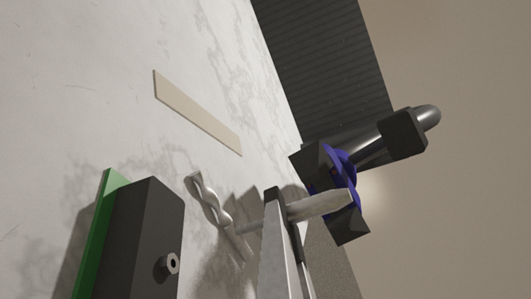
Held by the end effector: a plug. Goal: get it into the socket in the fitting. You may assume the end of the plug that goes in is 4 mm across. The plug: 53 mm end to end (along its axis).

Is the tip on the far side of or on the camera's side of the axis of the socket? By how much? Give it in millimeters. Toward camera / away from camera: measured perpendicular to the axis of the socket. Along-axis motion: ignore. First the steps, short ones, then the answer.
Tip at (236, 232), socket at (173, 263)
Gap along the axis ≈ 41.2 mm
Pushed straight in, it lands at (159, 253)
Its miss has a component of 11.5 px towards the camera
Scale that way ≈ 1.23 px/mm
Offset = 11.5 / 1.23 = 9.3 mm
=> Camera's side, 9.3 mm
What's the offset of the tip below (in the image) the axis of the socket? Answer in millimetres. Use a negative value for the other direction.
-6.2
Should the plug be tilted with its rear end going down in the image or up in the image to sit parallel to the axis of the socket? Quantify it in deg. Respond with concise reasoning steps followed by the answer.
Tip at (236, 232)
50 mm back along its center line: (342, 197)
If it were straight, that would be at (344, 201)
The difference has a component of 4.6 px up in the image
At about 2.48 px/mm, that's 4.6 / 2.48 = 1.9 mm
Its rear end leans asin(1.9 / 50) = 2° that way, so its tip points down in the image
=> Down, 2 deg
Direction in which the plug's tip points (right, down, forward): [-0.90, 0.35, 0.26]
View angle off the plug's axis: 67 deg
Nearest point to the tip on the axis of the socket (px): (247, 243)
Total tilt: 2 deg
